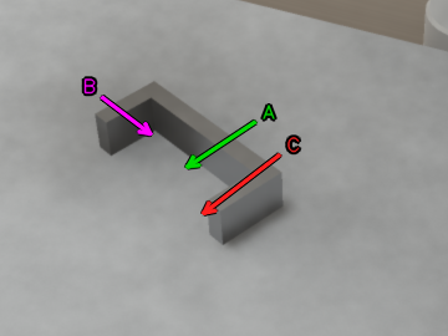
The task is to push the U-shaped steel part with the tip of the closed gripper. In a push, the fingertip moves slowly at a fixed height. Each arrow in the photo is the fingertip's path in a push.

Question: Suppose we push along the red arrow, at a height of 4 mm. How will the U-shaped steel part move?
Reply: It slides, and turns clockwise by about 30° (seen from above).
